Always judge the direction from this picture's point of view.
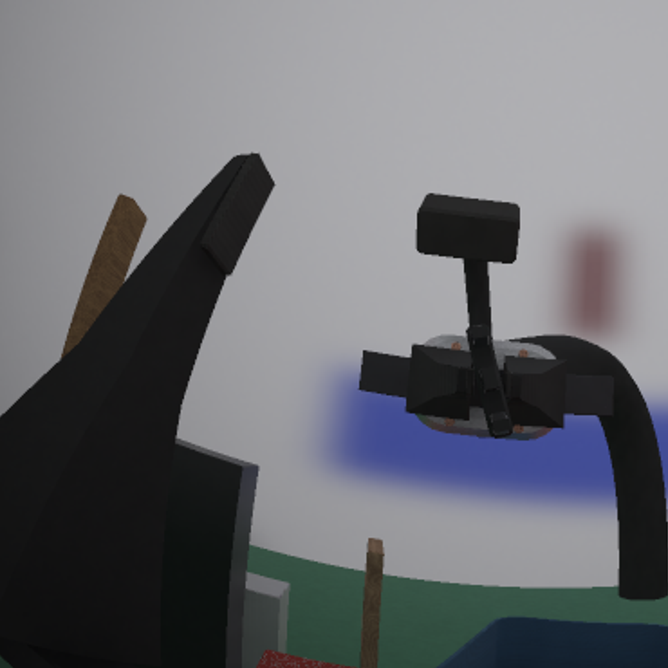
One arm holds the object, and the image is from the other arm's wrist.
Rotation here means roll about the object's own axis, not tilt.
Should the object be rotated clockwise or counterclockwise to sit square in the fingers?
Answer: clockwise
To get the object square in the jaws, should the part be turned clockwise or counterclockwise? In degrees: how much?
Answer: clockwise, 17°
